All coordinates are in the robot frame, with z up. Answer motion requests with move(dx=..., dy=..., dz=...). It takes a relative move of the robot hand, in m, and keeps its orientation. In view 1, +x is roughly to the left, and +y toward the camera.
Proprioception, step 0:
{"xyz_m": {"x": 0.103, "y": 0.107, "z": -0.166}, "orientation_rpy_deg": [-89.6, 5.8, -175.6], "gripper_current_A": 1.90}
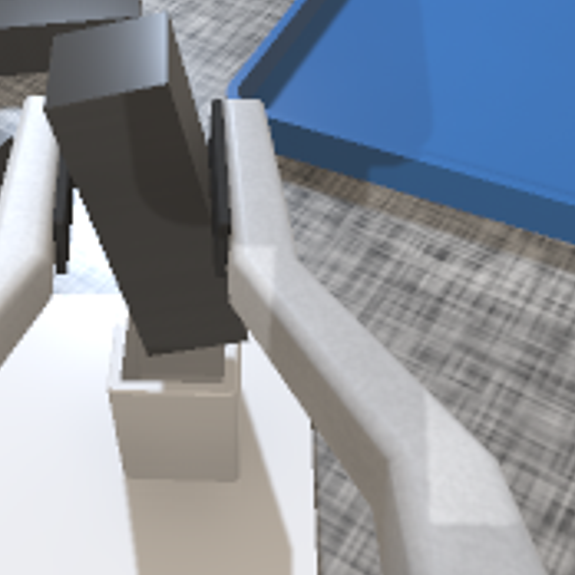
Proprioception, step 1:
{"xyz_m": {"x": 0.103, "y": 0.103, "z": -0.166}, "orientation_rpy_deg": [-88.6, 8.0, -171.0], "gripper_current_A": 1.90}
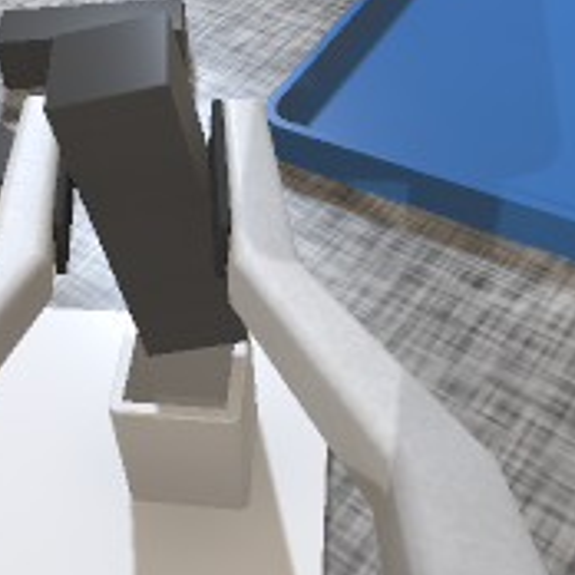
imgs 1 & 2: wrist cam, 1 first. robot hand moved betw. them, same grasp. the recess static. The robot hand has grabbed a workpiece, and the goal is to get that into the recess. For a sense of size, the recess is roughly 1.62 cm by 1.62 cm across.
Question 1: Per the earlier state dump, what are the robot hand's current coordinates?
{"x": 0.103, "y": 0.103, "z": -0.166}

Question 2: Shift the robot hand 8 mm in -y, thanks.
move(dx=0.000, dy=-0.008, dz=0.000)

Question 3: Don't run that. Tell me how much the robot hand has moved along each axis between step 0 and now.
{"x": 0.000, "y": -0.004, "z": 0.000}
